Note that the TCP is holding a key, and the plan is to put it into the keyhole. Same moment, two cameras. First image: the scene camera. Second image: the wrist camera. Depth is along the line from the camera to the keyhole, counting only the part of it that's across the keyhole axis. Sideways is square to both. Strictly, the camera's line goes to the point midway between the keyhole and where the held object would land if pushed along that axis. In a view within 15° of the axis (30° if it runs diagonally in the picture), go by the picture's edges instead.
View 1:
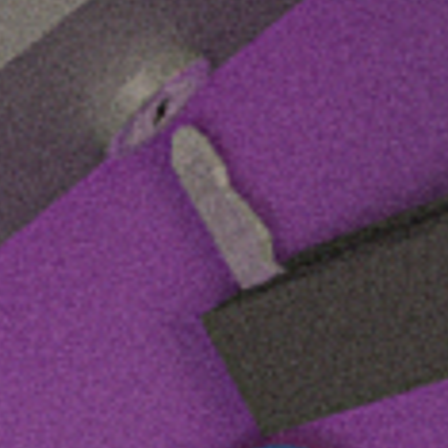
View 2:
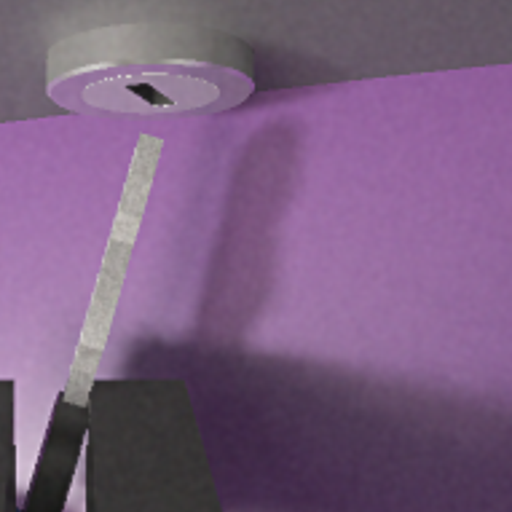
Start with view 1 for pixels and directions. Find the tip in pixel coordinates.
(182, 131)
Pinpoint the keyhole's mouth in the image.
(160, 111)
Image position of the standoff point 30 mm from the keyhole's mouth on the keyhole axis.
(302, 246)
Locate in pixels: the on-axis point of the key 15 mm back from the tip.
(228, 212)
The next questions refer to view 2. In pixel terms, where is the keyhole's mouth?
(150, 94)
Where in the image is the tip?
(151, 137)
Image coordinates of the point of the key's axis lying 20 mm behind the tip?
(97, 323)
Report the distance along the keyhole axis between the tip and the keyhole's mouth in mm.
4.7 mm
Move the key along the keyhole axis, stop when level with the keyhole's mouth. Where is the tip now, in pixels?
(150, 94)
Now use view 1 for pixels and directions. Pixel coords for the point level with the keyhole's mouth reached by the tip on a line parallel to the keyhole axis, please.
(160, 111)
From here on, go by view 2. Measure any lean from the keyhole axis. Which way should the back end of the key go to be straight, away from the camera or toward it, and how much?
Toward the camera, 6 degrees.
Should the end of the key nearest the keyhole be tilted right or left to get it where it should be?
left
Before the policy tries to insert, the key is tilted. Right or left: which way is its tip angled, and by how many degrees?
Right, 17 degrees
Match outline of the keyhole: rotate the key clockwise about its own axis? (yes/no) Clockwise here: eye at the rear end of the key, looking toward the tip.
No
